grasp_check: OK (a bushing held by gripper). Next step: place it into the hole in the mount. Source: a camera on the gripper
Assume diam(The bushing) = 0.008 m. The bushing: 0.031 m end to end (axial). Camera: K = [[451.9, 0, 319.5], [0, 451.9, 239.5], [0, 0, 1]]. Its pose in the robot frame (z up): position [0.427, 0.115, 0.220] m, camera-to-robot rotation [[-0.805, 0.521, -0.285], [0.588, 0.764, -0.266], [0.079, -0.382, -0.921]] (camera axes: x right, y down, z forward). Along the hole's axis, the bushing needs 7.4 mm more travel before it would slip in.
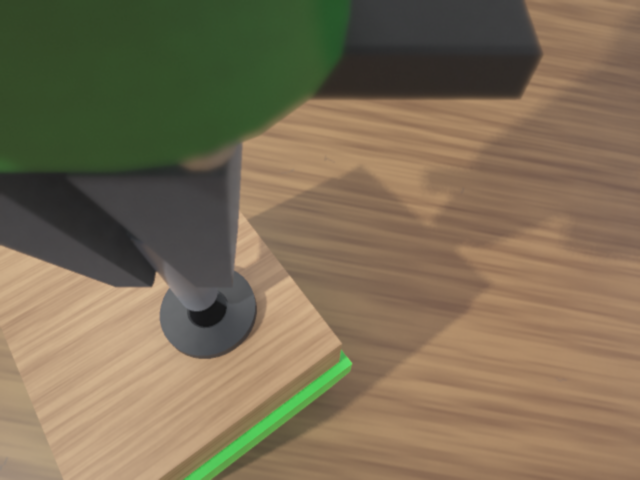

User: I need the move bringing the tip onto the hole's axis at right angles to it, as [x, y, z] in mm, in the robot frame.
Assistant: [0.1, 0.7, 0.1]
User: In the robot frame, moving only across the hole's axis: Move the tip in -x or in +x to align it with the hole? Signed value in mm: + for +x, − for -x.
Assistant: 0.1
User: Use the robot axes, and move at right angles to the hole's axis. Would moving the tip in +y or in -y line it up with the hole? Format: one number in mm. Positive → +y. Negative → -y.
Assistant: 0.7
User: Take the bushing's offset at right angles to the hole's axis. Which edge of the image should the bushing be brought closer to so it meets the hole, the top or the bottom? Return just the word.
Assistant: bottom
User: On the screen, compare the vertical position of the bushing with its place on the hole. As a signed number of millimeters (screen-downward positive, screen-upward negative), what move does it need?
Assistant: +0.7 mm
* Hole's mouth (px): (207, 308)
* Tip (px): (198, 293)
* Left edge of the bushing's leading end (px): (180, 293)
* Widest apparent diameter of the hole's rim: 39 px
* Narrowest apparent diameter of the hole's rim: 34 px
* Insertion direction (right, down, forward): [0.00, 0.48, 0.88]
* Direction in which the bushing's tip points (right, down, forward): [0.00, 0.46, 0.89]
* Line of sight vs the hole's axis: 24.2°
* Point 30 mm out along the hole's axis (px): (168, 246)
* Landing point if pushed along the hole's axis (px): (206, 305)
